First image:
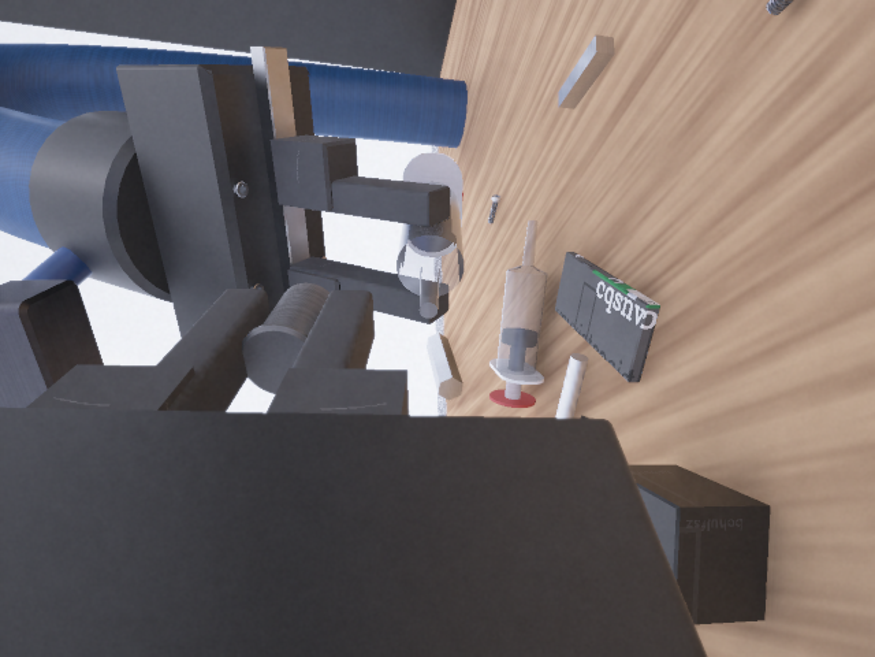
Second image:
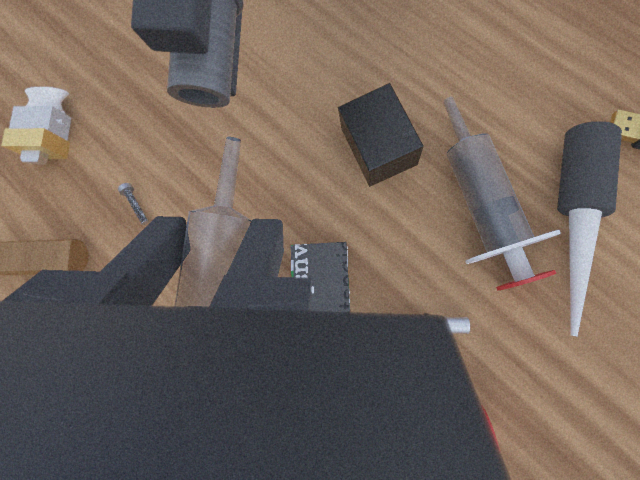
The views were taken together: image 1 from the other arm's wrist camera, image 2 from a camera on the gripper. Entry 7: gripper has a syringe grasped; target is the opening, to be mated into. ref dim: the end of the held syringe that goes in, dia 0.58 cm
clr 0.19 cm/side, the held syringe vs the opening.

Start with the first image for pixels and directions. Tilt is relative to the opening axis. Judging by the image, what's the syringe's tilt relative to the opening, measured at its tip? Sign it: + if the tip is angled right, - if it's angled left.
3°
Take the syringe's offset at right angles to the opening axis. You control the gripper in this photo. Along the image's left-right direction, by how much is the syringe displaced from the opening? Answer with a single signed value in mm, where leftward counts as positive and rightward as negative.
-28.1 mm
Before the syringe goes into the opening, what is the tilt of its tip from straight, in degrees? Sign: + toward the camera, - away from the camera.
-3°
